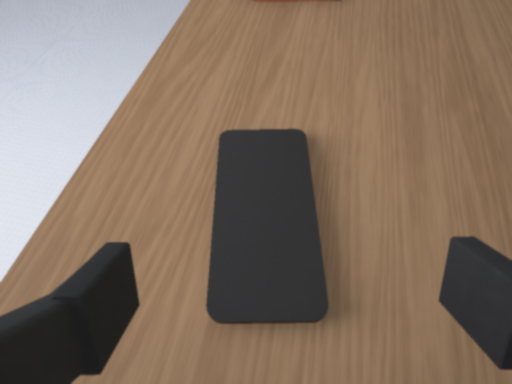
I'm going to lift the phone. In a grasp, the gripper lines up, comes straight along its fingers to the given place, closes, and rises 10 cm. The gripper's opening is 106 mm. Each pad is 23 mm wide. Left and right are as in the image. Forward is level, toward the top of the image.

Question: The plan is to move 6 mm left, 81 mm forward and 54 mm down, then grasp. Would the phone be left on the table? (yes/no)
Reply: yes

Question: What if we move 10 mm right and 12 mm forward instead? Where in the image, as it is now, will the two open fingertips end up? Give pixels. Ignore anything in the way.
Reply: (170, 241) and (459, 236)

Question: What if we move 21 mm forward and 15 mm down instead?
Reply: (157, 236) and (407, 232)

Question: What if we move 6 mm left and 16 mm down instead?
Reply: (134, 287) and (406, 283)

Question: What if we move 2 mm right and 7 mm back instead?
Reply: (137, 296) and (456, 291)

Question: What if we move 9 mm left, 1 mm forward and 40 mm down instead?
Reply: (147, 299) and (377, 295)

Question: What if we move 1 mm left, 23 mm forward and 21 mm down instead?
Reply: (162, 238) and (400, 234)

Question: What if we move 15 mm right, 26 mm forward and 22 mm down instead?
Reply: (198, 232) and (433, 228)

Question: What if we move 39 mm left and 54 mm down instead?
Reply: (96, 308) and (308, 305)
